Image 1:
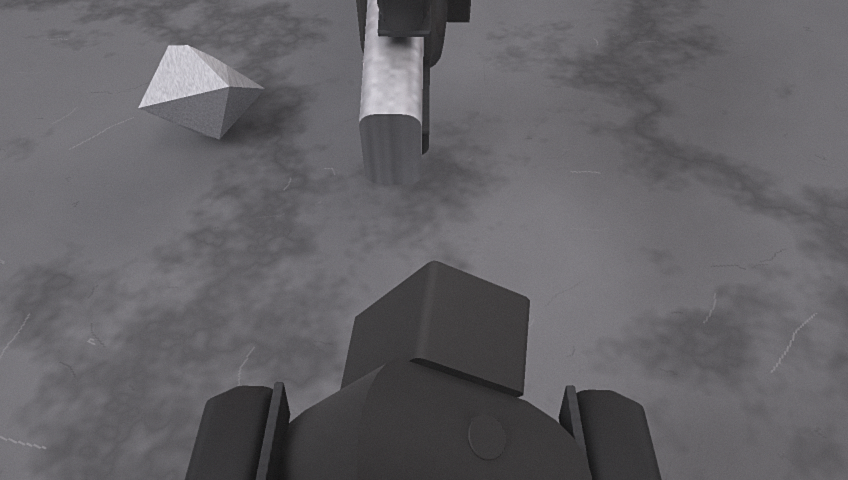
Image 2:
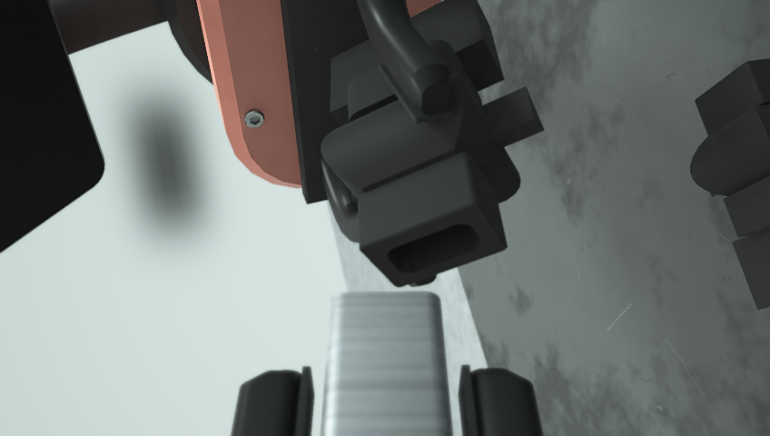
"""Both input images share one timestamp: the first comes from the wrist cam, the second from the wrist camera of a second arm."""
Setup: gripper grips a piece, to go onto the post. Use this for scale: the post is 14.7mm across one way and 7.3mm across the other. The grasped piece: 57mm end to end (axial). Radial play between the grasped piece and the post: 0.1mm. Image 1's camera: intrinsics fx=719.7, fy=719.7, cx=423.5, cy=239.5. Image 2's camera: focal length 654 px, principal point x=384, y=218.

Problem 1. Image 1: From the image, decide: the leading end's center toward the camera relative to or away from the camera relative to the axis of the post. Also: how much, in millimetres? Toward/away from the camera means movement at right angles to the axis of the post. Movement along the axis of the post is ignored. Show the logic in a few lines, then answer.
Image 1: leading end at x=437, y=308, post at x=391, y=151
Image 2: leading end at x=433, y=249, post at x=385, y=309
Let g be the gap along the axis, d the offset away from image 1's camera, and s the offset to the right in image 1
s ≈ 6.0 mm
In image 1 it looks 18.5 mm out along the axis: 0.81 g + 0.58 d - 0.02 s = 18.5
In image 2 it looks 7.8 mm across the axis (right is positive): 1.0 d + 0.02 s = 7.8
Solving: g = 17.5 mm, d = 7.7 mm
Answer: away, 7.7 mm
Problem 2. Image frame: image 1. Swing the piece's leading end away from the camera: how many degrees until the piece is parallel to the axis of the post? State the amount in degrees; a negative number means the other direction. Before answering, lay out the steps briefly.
Leading end at x=437, y=308
10 mm back along its center line: x=426, y=386
If it were straight, that would be at x=437, y=388
The difference has a component of 0.9 px toward the camera
At about 2.65 px/mm, that's 0.9 / 2.65 = 0.3 mm
Its tail end leans asin(0.3 / 10) = 2° that way, so its leading end points away from the camera
Answer: -2
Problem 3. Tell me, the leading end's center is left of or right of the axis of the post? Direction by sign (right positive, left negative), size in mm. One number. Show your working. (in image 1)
Leading end at x=437, y=308, post at x=391, y=151
Gap along the axis ≈ 17.4 mm
Pushed straight on, it lands at x=437, y=187
Its miss has a component of 46.5 px right
Scale that way ≈ 7.82 px/mm
Offset = 46.5 / 7.82 = 5.9 mm
Answer: +5.9
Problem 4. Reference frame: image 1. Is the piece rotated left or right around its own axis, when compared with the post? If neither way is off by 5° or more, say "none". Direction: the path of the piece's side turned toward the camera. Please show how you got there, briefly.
Across its leading end, its midline runs from x=388, y=290 to x=483, y=325
Matched to the post, that would run from x=382, y=301 to x=492, y=315
So it's rolled about 29° right
Answer: right
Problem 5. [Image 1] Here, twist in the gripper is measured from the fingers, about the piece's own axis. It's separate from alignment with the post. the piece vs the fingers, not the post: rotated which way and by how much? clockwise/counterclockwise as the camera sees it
clockwise, 29°
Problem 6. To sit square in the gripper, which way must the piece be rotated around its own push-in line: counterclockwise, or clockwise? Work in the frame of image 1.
It must be rotated counterclockwise, by 29 degrees.
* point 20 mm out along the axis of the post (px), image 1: x=385, y=300
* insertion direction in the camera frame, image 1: [0.01, -0.88, 0.48]
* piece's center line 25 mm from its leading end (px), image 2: x=421, y=143
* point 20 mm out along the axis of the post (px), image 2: x=384, y=212
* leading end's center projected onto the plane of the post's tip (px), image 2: x=441, y=336
